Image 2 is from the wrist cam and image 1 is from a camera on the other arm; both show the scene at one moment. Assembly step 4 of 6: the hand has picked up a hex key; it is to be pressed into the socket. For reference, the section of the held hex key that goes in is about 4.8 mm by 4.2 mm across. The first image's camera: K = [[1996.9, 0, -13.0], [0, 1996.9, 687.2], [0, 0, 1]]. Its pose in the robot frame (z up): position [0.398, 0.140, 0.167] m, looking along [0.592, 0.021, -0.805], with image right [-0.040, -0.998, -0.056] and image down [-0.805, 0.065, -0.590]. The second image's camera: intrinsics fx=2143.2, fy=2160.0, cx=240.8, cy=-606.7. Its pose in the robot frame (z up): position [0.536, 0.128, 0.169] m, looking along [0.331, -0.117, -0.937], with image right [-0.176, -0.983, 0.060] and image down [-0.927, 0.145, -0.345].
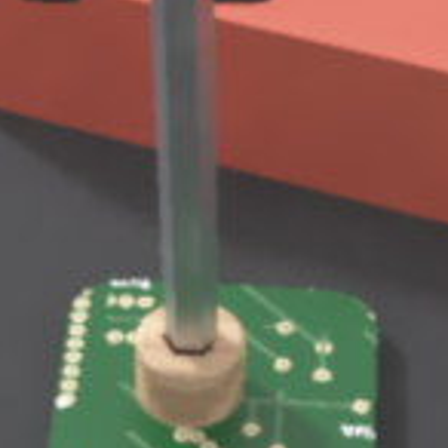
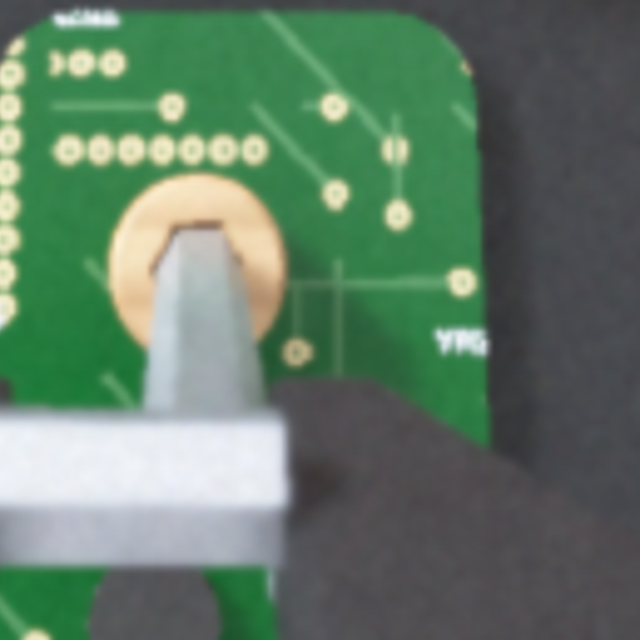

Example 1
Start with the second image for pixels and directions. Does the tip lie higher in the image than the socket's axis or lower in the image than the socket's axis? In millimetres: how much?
0.0 mm

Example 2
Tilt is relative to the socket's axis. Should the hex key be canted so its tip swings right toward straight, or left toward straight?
Left

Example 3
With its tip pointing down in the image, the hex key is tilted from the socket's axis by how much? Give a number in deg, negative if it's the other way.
-6

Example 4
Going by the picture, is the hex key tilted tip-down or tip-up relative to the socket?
tip-up

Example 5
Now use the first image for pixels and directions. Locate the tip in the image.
(191, 333)

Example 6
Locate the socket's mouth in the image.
(190, 336)

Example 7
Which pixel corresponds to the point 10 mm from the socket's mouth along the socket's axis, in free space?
(193, 252)

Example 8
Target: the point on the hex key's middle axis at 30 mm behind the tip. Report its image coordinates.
(184, 79)

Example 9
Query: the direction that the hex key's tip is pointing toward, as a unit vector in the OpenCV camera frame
[0.10, 0.51, 0.85]

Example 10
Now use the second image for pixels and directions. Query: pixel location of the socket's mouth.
(199, 269)

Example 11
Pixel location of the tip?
(200, 269)

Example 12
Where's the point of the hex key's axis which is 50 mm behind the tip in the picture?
(208, 473)

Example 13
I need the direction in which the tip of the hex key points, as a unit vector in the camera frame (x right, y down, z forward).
[-0.02, 0.25, 0.97]

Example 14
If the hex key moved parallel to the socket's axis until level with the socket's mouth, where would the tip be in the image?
(199, 269)

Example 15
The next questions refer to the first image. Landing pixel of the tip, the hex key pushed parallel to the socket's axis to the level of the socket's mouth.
(191, 336)

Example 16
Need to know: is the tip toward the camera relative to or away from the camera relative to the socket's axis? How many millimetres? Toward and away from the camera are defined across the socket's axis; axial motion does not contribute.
0.0 mm
